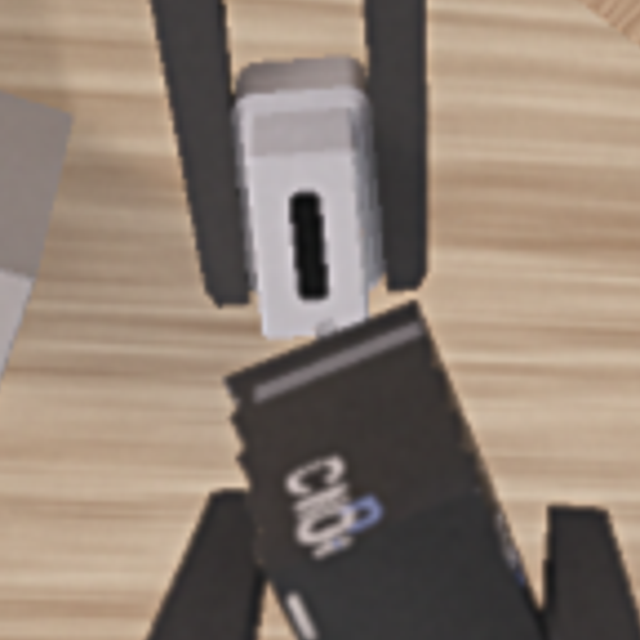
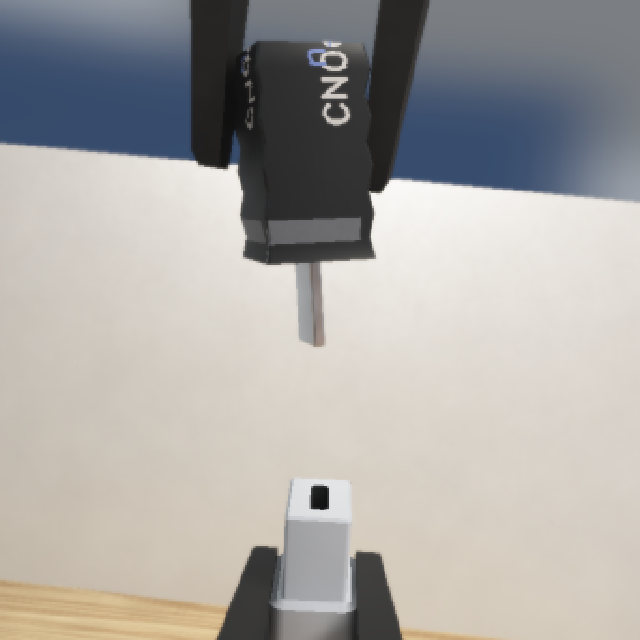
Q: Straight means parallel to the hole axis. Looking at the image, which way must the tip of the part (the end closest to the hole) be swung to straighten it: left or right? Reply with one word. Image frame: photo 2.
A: left

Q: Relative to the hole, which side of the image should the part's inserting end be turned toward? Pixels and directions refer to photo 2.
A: Left

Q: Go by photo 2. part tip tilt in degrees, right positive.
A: 6

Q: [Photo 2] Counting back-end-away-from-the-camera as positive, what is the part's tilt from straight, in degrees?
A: 3 degrees

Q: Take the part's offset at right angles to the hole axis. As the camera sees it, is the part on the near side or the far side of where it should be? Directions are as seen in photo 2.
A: the far side

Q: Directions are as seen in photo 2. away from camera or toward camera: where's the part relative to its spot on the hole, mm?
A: away from camera, 1.6 mm

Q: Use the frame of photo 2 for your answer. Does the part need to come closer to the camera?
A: Yes.

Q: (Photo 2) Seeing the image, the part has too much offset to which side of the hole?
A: The left

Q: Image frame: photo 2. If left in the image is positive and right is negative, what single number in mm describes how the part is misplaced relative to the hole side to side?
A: +2.3 mm
